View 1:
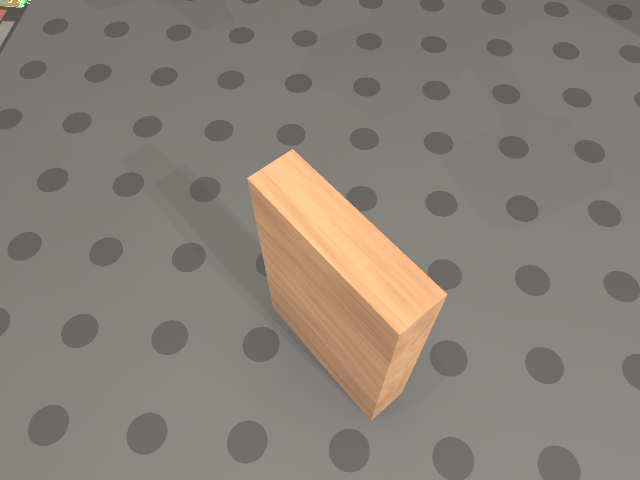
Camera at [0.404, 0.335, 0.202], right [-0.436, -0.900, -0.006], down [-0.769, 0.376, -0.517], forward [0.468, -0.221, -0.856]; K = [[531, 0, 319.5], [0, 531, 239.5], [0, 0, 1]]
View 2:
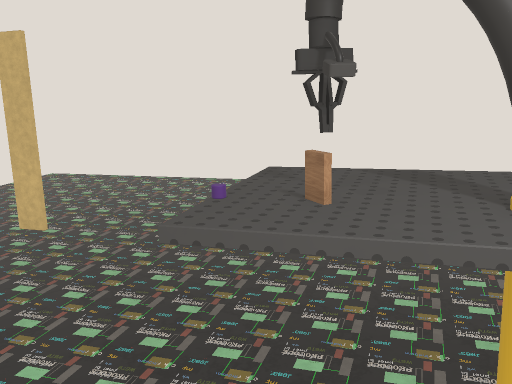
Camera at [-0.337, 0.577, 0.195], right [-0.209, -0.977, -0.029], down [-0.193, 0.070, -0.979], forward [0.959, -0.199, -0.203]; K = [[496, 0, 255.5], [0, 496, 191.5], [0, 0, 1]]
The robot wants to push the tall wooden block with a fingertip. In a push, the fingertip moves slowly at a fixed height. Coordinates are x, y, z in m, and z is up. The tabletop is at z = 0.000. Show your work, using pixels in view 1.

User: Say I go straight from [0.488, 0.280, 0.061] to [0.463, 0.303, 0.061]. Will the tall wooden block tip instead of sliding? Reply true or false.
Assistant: Center of mass: [336, 302]
Path: [364, 201] to [333, 292]
The push is 0.061 m up, and the edge of the base is 0.009 m past the center of mass.
Tipping takes table friction over about 0.1, and most tables have more.
Answer: true
